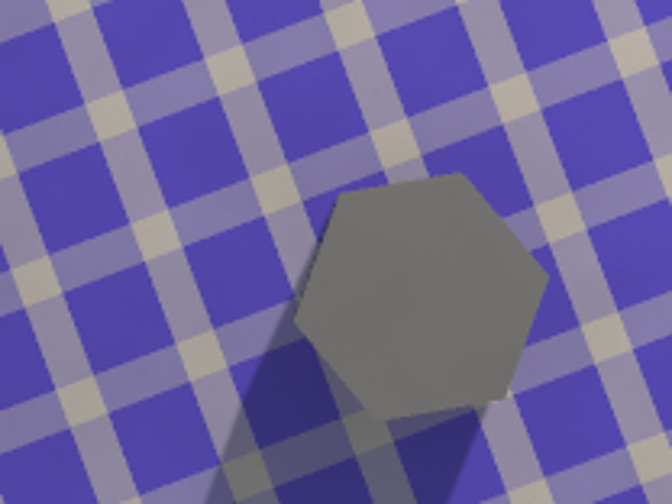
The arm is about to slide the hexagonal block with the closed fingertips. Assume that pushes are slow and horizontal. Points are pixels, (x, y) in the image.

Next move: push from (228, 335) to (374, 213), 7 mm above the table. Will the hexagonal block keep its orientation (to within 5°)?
No
